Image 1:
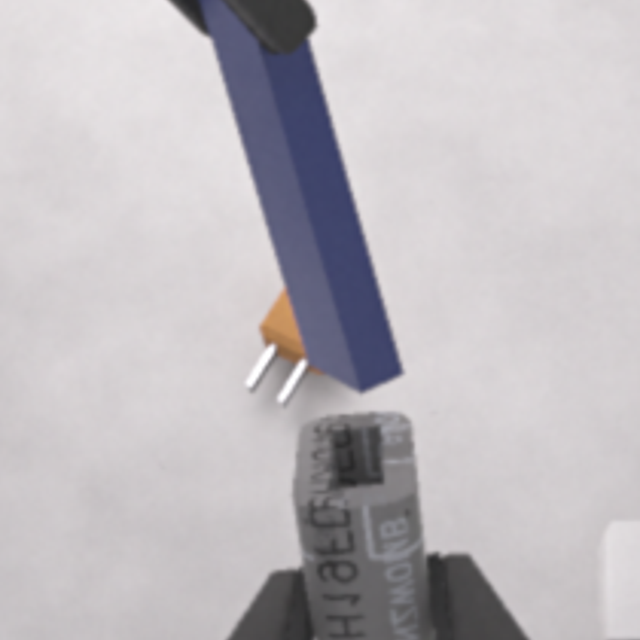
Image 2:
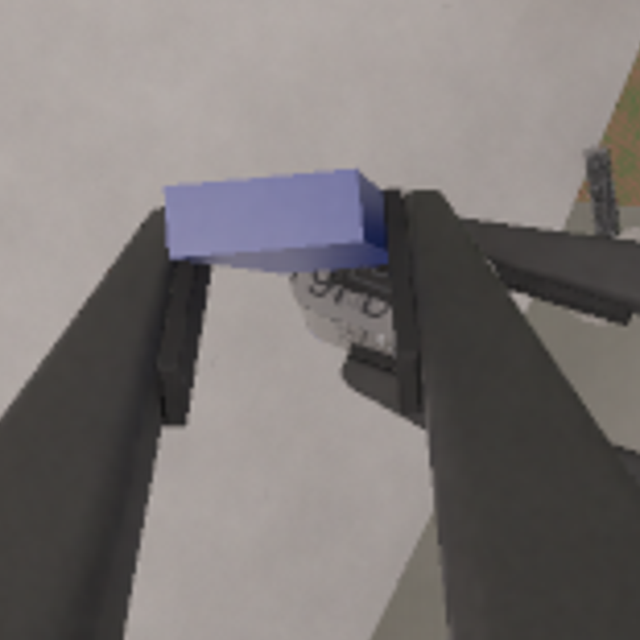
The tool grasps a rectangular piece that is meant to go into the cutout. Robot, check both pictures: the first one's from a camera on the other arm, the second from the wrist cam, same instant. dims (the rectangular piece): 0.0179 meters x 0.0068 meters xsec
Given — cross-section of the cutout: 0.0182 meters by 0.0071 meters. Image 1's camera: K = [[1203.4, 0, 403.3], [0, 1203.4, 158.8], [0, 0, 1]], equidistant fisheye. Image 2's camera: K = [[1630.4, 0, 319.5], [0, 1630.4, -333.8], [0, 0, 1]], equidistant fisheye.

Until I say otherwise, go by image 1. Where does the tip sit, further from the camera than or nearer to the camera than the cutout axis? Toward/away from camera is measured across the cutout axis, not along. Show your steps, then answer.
Tip at (354, 369), cutout at (356, 455)
Gap along the axis ≈ 9.7 mm
Pushed straight in, it lands at (362, 431)
Its miss has a component of 23.5 px further from the camera
Scale that way ≈ 3.09 px/mm
Offset = 23.5 / 3.09 = 7.6 mm
=> Further

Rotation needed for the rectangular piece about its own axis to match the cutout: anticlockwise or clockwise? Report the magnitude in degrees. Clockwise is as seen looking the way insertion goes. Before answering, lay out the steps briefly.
Across its tip, its midline runs from (333, 378) to (375, 360)
Matched to the cutout, that would run from (331, 375) to (378, 363)
So it's rolled about 26° anticlockwise
=> Clockwise, 26 degrees

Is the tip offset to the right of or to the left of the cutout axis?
Right

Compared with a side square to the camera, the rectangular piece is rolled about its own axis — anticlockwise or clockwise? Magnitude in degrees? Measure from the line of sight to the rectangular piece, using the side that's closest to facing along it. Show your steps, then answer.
Across its tip, its midline runs from (333, 378) to (375, 360)
Square to the camera, that would run from (331, 376) to (378, 362)
So it's rolled about 20° anticlockwise
=> Anticlockwise, 20 degrees

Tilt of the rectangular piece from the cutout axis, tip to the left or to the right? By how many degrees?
Right, 9 degrees

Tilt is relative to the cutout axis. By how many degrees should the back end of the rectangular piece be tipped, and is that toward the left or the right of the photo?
9°, toward the right.
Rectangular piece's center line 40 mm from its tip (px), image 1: (274, 95)
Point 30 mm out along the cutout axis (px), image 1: (330, 247)
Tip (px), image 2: (344, 244)
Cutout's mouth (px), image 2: (395, 280)
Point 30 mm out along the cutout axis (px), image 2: (393, 242)
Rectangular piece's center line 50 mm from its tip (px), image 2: (299, 227)
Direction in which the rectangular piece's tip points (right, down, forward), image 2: [0.11, 0.38, 0.92]
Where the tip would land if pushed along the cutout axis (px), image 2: (346, 256)
